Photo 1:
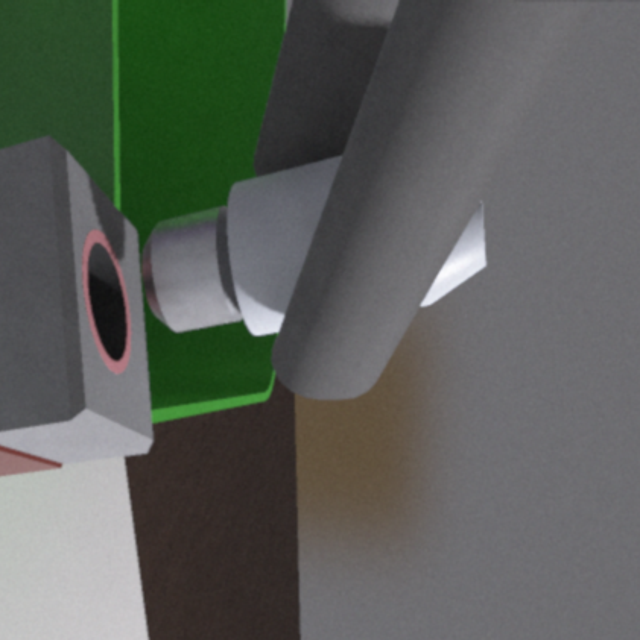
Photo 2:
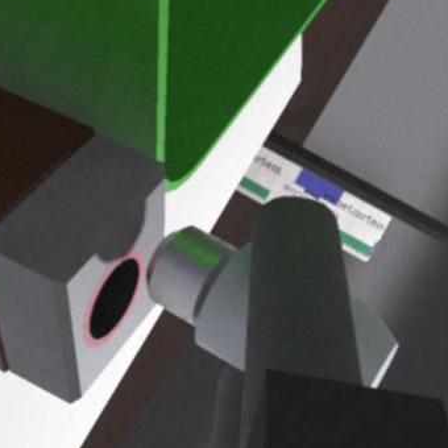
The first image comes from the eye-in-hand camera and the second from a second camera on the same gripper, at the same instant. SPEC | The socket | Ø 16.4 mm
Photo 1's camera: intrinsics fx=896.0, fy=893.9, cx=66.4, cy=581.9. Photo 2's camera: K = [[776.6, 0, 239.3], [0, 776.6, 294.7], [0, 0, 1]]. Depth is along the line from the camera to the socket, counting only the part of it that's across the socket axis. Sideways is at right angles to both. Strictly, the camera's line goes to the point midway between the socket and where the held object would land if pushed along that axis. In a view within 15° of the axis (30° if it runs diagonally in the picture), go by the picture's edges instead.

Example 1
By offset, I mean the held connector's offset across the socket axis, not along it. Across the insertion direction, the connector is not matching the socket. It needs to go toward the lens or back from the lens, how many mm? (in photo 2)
Toward the lens, 1 mm.
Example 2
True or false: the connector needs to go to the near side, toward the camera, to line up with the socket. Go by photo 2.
True
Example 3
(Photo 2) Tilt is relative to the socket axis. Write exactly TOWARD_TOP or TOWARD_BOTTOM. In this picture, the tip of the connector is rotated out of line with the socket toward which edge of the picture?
TOWARD_TOP
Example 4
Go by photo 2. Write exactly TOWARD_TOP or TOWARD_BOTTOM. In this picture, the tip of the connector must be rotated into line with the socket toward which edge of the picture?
TOWARD_BOTTOM
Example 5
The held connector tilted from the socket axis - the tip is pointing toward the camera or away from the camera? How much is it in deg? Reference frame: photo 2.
away, 1 degree
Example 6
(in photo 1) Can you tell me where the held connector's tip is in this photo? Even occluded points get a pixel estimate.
(155, 280)
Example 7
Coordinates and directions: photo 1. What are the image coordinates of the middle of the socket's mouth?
(108, 302)
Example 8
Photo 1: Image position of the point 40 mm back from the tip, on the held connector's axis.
(447, 217)
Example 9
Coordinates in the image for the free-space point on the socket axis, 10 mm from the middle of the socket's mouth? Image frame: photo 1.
(177, 288)
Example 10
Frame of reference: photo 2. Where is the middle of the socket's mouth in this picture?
(114, 298)
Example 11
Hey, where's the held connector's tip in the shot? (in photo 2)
(163, 257)
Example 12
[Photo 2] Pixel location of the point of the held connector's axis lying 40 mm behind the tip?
(357, 366)
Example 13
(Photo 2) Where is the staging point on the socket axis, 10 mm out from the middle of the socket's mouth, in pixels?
(162, 322)
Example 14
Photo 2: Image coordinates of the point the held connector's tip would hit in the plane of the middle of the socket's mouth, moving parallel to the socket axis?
(142, 247)
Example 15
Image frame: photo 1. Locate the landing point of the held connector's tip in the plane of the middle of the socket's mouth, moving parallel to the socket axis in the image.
(126, 286)
